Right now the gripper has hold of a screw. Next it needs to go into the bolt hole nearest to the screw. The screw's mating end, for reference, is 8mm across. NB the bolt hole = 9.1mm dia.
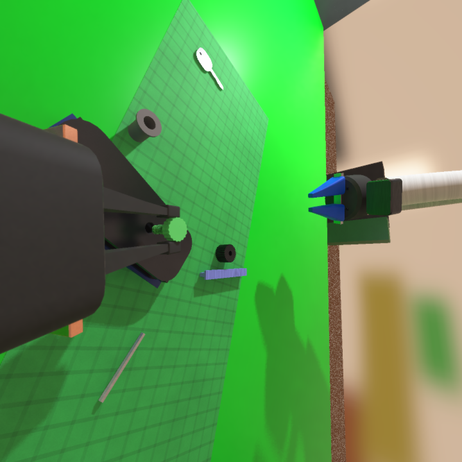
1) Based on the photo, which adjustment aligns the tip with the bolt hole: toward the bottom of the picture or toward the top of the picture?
up
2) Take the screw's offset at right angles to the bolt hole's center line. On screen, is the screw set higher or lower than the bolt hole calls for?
lower
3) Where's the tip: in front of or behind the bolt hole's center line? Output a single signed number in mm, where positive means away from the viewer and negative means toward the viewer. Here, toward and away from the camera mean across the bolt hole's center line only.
0.2
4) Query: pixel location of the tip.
(155, 229)
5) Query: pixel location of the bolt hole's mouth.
(150, 228)
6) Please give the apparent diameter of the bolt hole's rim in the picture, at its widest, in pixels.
10 px
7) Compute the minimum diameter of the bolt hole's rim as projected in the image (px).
9 px
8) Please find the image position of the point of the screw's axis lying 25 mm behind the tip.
(175, 229)
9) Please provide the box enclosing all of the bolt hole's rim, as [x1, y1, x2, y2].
[145, 222, 154, 233]
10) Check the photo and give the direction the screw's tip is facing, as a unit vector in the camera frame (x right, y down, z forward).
[-0.82, 0.00, 0.57]
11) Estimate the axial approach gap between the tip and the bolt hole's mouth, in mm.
7.6 mm
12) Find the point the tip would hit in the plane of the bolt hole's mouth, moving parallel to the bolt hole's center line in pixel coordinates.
(150, 229)
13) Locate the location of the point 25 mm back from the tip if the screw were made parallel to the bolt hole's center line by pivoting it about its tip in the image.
(175, 229)
